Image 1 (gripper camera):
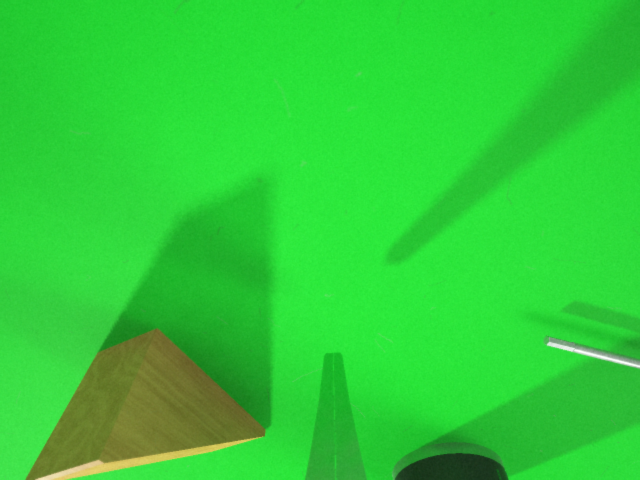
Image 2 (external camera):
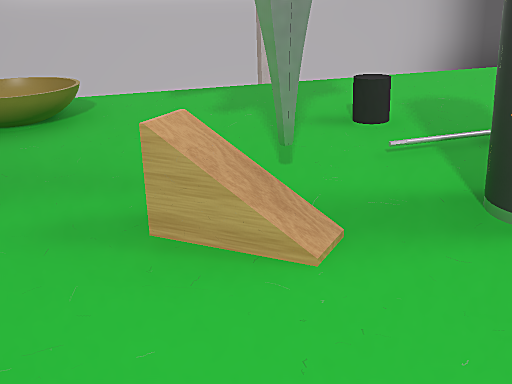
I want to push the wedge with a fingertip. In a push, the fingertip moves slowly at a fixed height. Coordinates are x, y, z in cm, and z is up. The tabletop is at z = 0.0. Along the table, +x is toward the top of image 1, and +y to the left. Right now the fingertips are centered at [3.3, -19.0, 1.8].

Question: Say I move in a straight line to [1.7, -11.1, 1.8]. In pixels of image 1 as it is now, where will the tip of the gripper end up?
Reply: [94, 387]

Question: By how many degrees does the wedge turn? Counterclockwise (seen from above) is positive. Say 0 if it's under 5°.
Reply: 33

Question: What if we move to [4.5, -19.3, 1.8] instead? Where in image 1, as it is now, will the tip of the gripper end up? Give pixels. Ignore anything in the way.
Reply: [346, 330]

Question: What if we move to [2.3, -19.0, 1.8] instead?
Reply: [332, 377]

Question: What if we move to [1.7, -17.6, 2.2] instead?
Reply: [289, 398]

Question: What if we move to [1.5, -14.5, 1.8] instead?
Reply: [197, 391]
